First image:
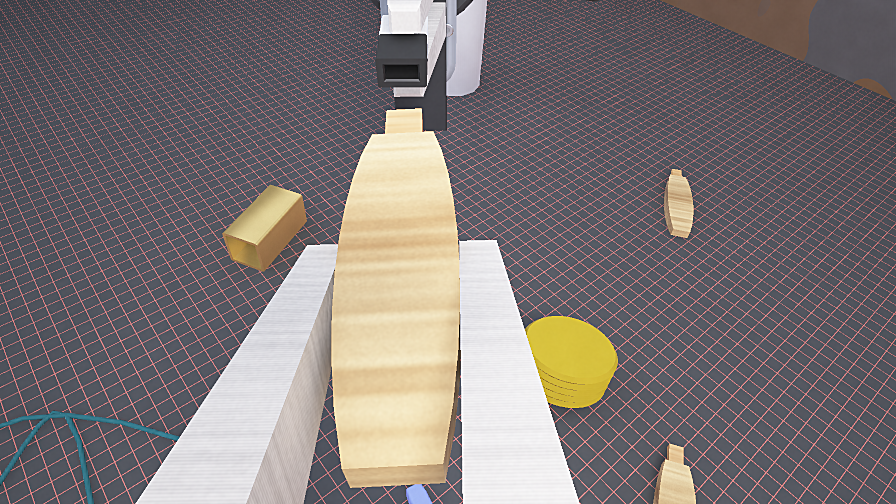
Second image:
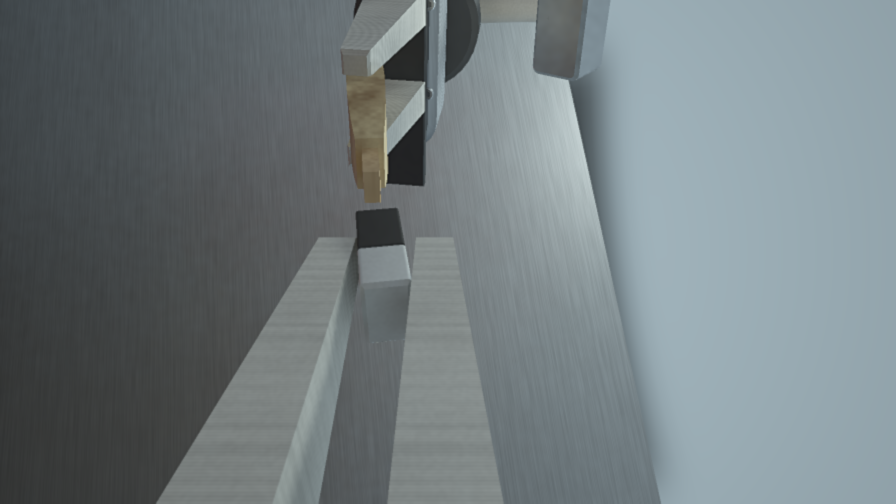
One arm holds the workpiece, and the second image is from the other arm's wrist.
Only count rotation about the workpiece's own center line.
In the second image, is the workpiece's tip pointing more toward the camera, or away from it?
toward
